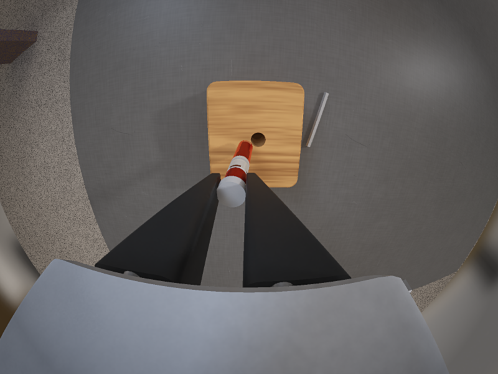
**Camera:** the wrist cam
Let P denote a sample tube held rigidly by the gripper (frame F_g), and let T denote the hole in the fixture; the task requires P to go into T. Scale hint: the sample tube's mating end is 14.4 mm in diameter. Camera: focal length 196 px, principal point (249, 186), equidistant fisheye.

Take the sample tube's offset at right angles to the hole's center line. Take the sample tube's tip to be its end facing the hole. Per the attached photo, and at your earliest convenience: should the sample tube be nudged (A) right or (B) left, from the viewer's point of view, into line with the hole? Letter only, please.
A
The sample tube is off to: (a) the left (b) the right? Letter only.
a
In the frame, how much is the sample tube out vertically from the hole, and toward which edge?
5 mm, toward the bottom edge
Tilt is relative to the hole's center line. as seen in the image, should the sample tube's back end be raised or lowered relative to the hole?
it should be raised.
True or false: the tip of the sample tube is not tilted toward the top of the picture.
False
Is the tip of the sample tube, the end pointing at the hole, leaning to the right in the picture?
Yes
